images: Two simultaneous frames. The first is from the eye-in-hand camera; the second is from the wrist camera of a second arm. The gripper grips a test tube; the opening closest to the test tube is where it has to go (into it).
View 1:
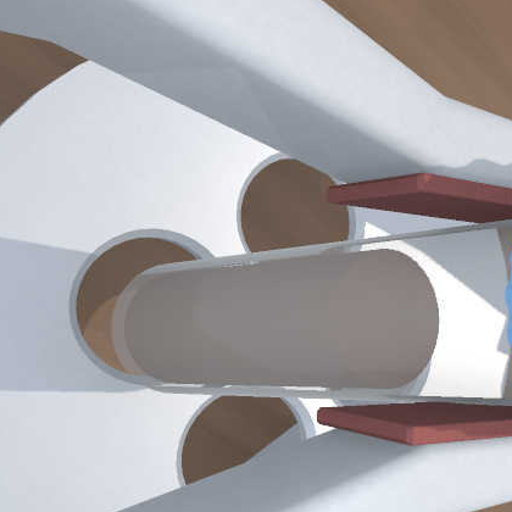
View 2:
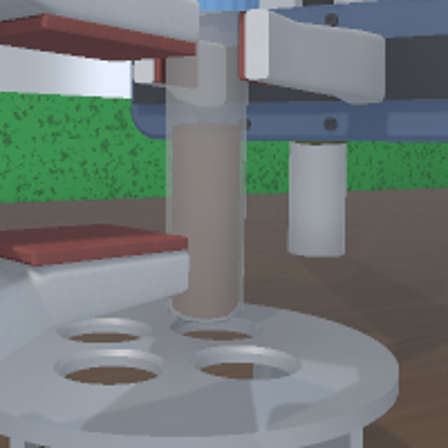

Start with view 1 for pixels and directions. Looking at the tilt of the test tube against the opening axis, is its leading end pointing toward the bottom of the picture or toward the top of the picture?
down

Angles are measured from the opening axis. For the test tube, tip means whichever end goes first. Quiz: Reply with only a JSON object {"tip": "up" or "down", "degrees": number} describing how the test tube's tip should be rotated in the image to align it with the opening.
{"tip": "up", "degrees": 5}

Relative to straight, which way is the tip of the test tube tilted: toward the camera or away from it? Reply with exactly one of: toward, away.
toward

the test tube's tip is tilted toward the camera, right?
yes

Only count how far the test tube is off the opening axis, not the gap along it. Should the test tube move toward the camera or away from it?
toward

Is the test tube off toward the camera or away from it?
away

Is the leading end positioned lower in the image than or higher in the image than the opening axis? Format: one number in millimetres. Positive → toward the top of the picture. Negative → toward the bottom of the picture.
-3.5
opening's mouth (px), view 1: (156, 307)
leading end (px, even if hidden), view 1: (174, 328)
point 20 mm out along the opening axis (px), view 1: (200, 310)
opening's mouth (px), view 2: (217, 327)
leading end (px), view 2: (204, 309)
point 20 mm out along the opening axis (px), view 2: (217, 261)
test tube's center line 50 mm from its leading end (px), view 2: (206, 146)
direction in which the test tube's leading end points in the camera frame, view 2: [0.00, 0.99, 0.17]
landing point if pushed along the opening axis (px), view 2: (204, 326)
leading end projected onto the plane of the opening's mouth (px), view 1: (163, 327)

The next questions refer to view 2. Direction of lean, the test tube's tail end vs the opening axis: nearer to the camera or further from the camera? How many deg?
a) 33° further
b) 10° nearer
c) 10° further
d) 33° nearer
b
